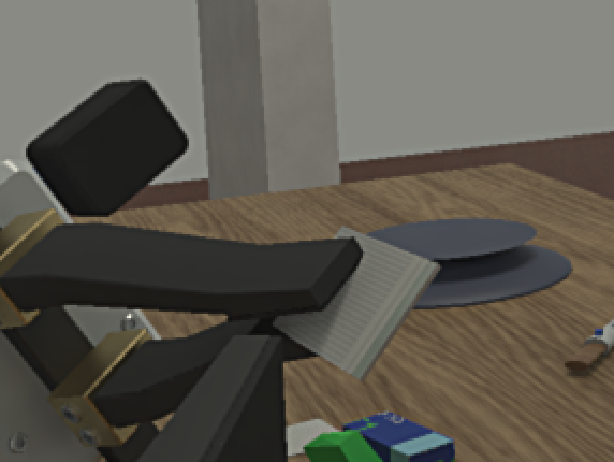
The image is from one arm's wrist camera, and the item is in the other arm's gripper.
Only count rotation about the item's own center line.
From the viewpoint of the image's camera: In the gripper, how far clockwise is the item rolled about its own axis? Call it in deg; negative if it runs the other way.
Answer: -16.9
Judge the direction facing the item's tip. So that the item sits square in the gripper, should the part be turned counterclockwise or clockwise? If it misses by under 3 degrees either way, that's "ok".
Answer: clockwise
